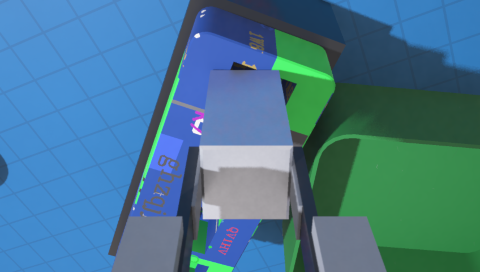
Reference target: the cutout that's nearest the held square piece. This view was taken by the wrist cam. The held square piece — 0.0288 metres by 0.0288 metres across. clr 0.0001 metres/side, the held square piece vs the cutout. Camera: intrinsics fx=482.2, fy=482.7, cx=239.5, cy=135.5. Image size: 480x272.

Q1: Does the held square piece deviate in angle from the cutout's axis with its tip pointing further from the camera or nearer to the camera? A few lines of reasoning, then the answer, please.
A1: If it were straight, the held square piece would be seen about 31° from end-on
It's seen about 25° from end-on
Its rear end leans 31 - 25 = 6° nearer to the camera, so its tip points further from the camera
Answer: Further

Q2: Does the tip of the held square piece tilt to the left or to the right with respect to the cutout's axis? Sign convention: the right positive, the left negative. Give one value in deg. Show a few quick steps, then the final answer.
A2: Tip at (244, 100)
50 mm back along its center line: (245, 161)
If it were straight, that would be at (242, 173)
The difference has a component of 2.8 px to the right
At about 2.86 px/mm, that's 2.8 / 2.86 = 1.0 mm
Its rear end leans asin(1.0 / 50) = 1° that way, so its tip points to the left
Answer: -1

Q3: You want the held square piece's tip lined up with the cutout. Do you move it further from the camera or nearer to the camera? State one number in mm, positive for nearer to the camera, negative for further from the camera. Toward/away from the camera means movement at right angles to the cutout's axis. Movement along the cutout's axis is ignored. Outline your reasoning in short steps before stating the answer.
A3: Tip at (244, 100), cutout at (253, 100)
Gap along the axis ≈ 1.8 mm
Pushed straight in, it lands at (244, 98)
Its miss has a component of 1.7 px nearer to the camera
Scale that way ≈ 1.96 px/mm
Offset = 1.7 / 1.96 = 0.9 mm
Answer: -0.9

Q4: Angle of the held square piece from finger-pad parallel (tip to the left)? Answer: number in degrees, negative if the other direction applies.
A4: 0

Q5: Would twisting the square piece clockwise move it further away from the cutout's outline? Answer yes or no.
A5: No

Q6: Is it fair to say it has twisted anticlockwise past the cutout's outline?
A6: Yes

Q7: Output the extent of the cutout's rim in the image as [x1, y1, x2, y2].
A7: [211, 61, 297, 135]

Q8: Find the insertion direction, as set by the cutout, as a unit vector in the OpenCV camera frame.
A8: [0.02, -0.58, 0.82]

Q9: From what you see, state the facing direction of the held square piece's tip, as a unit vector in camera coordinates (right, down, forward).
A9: [0.00, -0.49, 0.87]

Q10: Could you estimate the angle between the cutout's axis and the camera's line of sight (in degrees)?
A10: 31

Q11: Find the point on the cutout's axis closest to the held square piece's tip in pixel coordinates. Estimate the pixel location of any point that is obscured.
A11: (253, 102)
